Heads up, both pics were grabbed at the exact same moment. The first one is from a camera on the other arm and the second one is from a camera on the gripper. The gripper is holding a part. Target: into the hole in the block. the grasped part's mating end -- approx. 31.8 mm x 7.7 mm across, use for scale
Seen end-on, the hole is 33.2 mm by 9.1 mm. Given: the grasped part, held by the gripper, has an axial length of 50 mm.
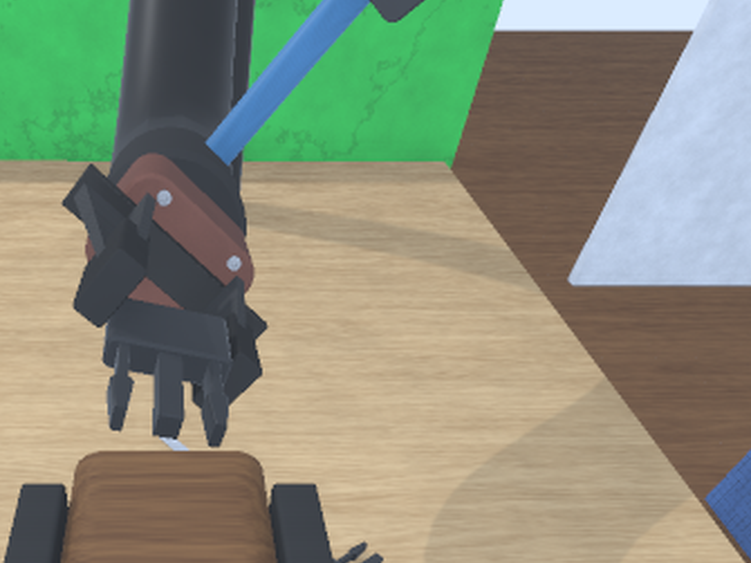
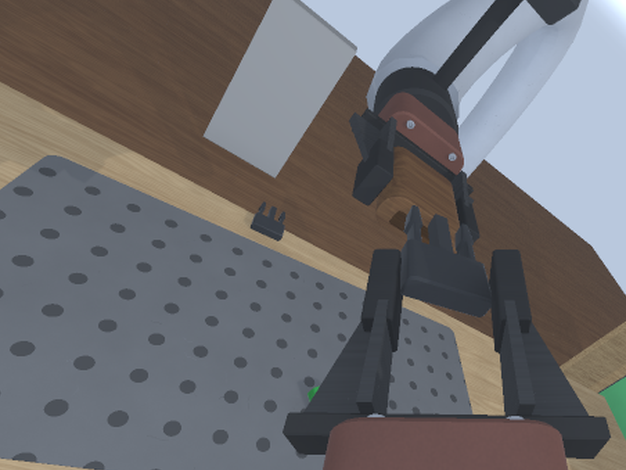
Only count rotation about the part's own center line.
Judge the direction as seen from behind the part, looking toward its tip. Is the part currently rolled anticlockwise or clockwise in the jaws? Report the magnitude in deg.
27.7 degrees clockwise
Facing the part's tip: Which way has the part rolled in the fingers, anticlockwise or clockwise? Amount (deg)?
27.7 degrees anticlockwise
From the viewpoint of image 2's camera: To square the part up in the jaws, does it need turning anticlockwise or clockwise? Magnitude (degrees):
27.7 degrees anticlockwise
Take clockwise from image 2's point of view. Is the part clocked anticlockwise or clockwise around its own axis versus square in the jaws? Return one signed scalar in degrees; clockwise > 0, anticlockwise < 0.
27.7
